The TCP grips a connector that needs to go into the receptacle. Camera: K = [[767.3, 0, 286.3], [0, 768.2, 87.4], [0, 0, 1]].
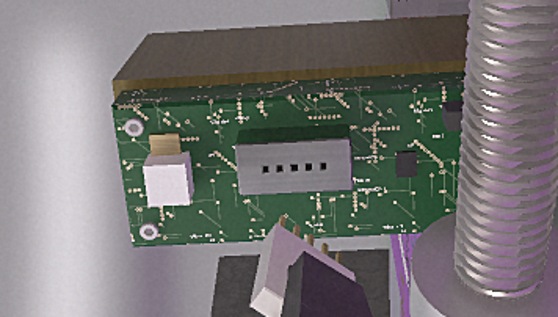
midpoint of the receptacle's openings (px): (294, 167)
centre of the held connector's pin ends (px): (310, 236)
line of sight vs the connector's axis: 27.2 degrees
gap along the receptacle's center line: 29.1 mm
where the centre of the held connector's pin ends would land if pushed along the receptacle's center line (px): (310, 175)
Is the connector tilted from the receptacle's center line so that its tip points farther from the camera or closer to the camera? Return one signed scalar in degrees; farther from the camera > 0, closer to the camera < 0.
+2.5
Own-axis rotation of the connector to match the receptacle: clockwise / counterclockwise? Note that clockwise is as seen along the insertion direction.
counterclockwise
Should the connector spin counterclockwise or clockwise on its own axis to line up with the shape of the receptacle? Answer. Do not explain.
counterclockwise
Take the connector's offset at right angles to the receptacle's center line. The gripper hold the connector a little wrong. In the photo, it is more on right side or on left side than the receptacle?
Right side
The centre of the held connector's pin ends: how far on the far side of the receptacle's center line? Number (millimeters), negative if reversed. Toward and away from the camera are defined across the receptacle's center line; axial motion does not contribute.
+2.0
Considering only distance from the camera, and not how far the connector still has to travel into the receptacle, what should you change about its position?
Move it closer to the camera
